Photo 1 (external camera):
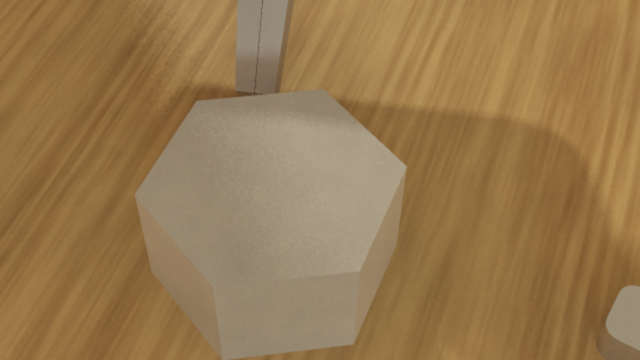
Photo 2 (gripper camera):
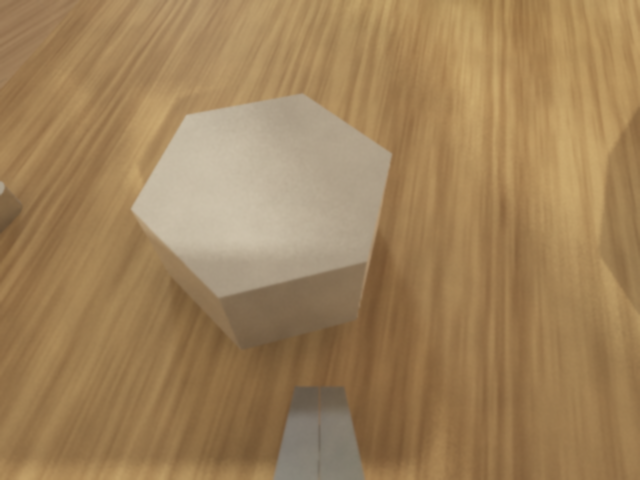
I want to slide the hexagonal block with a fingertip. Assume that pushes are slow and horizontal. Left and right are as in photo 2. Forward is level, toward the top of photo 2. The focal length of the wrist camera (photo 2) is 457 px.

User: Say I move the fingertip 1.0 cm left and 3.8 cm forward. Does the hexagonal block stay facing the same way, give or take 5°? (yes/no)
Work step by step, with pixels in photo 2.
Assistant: The push goes from (319, 407) to (289, 285).
In photo 2, it goes mostly up.
The center of mass is at (272, 218). Projected to the push's height, it's at (274, 232).
The push's line passes through the center of mass.
Pushing up, through the center of mass, slides it with almost no turn.
Answer: yes
